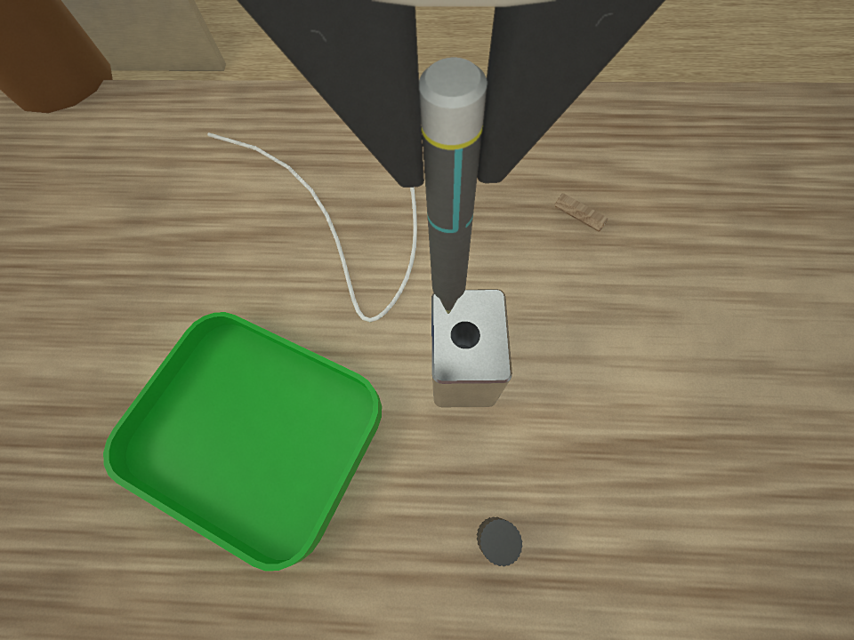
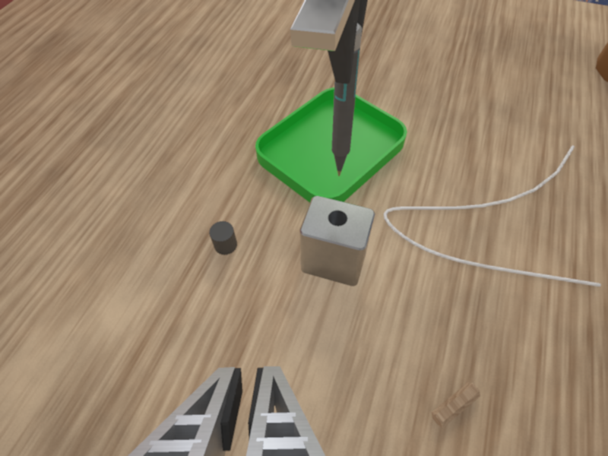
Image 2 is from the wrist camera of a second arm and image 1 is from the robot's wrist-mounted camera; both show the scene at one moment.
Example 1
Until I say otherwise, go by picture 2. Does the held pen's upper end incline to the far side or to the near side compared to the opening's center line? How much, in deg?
1° to the far side
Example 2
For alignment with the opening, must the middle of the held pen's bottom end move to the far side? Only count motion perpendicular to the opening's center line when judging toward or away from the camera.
No
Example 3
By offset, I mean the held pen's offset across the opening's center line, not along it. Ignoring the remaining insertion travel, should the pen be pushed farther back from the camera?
No.
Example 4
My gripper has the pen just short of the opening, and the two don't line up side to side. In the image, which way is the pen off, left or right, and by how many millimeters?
Left, 1.7 mm
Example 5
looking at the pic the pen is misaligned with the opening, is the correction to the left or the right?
to the right
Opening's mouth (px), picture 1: [465, 334]
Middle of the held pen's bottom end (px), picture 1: [448, 312]
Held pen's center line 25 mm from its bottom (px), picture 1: [449, 278]
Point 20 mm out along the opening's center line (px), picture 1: [468, 315]
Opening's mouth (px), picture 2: [337, 218]
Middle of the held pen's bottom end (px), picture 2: [339, 175]
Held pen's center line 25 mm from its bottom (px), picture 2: [341, 143]
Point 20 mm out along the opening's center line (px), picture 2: [339, 198]
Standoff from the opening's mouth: 30.7 mm
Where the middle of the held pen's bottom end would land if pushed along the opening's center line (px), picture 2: [336, 207]
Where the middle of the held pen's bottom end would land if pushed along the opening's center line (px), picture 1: [446, 342]
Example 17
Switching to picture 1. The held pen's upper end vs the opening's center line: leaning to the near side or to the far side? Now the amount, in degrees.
1° to the near side
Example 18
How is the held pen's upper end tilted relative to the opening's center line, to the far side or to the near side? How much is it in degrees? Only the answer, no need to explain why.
1° to the near side
